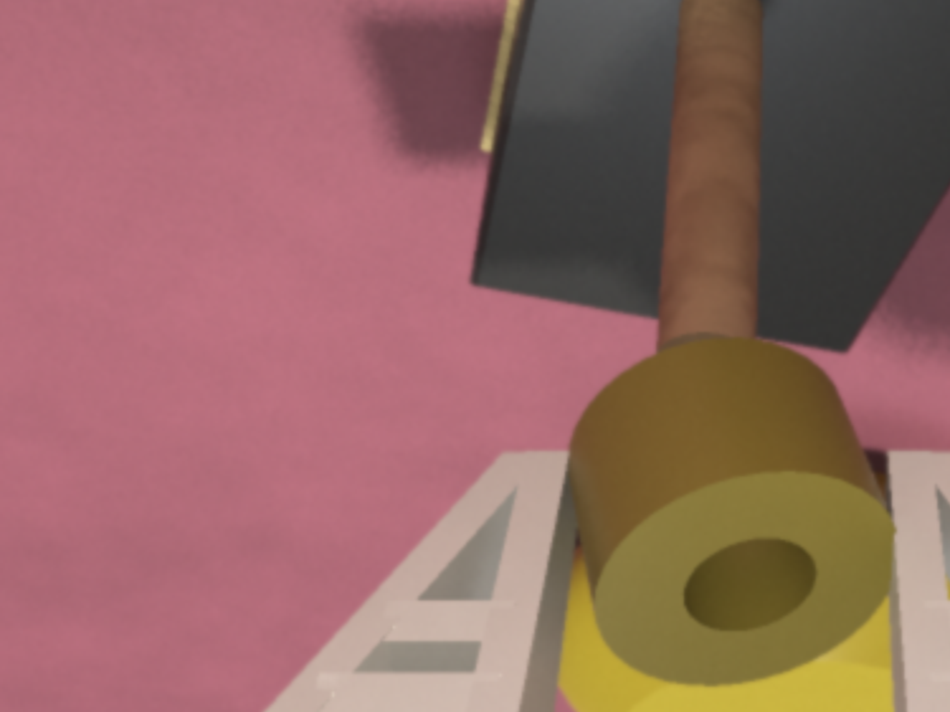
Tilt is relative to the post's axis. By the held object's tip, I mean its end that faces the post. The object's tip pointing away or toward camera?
away
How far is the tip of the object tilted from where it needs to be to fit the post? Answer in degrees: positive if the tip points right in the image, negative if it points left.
-13°
